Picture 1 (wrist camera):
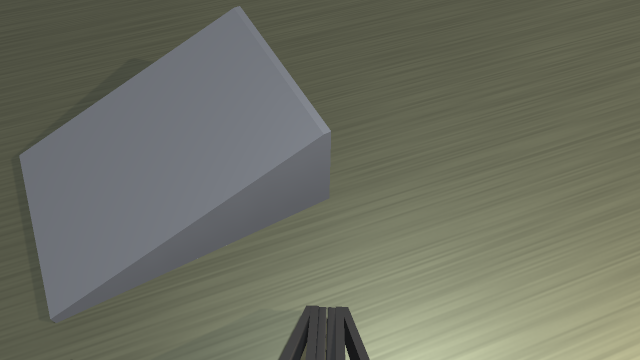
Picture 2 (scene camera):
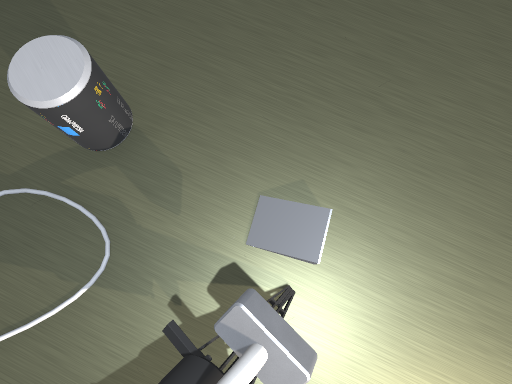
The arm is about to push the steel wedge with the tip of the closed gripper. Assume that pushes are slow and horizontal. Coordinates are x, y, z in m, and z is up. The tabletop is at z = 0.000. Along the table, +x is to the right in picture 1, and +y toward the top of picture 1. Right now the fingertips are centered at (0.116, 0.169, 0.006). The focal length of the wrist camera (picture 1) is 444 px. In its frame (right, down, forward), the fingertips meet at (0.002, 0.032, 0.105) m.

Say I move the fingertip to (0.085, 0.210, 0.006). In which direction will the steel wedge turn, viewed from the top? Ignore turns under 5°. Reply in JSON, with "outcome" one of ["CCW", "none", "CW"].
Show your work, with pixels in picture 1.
The push goes from (326, 316) to (220, 175).
In picture 1, it goes mostly up.
The center of mass is at (197, 144). Projected to the push's height, it's at (200, 153).
The push's line passes through the center of mass.
Pushing up, through the center of mass, slides it with almost no turn.
Answer: {"outcome": "none"}
